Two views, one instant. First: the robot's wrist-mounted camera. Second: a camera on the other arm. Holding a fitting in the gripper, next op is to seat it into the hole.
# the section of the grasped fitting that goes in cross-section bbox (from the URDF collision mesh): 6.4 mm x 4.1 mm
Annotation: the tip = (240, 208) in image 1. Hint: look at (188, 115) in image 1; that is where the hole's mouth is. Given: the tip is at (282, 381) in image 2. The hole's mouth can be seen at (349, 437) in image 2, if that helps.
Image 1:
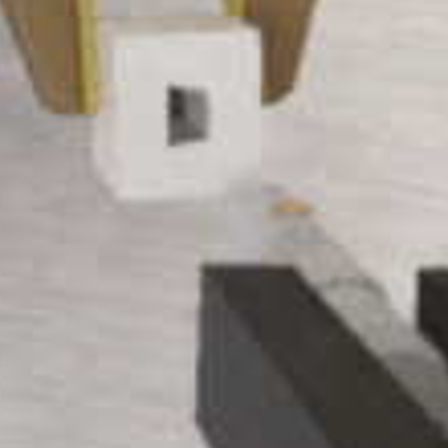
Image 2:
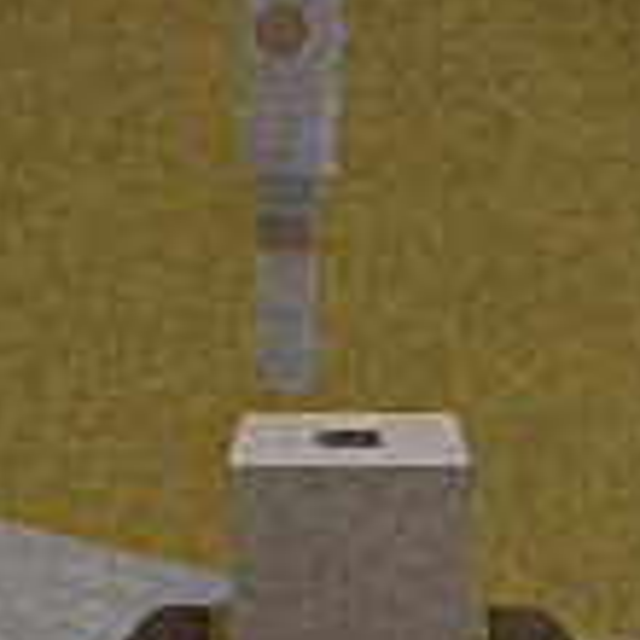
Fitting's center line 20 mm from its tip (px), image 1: (274, 252)
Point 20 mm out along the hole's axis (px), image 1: (222, 145)
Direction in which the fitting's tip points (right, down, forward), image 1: [0.06, -0.14, 0.99]
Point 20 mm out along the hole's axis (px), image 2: (349, 166)
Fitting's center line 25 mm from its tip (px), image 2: (290, 62)
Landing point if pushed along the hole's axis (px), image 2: (283, 410)
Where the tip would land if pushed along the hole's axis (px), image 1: (236, 204)

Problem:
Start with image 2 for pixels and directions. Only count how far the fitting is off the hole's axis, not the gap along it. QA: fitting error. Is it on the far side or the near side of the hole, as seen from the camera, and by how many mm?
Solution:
Far side, 10.9 mm

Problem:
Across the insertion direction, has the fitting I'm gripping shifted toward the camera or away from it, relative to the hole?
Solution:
It has shifted away from the camera.

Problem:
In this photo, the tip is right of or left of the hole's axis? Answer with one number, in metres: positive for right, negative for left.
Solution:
-0.0051

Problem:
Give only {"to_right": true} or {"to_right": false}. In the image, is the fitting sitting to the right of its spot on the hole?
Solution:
{"to_right": false}

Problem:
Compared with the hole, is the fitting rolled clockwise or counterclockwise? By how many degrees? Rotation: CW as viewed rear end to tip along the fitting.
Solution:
Clockwise, 3°

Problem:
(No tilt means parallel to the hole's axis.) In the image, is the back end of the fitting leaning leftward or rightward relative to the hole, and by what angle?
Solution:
Rightward, 2°

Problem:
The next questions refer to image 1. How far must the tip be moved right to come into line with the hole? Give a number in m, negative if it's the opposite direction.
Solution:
-0.0059

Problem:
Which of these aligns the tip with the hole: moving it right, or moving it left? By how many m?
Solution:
Left, 0.0059 m
